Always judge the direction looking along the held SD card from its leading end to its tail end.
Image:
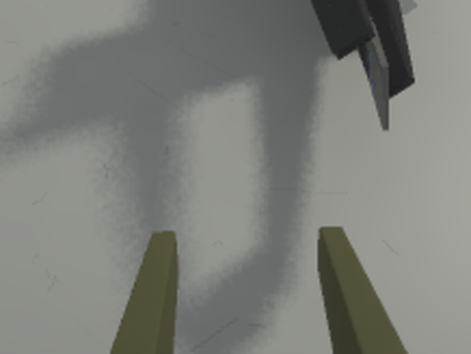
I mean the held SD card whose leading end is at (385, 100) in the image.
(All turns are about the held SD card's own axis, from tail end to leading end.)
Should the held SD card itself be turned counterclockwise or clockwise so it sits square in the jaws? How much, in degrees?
counterclockwise, 32 degrees
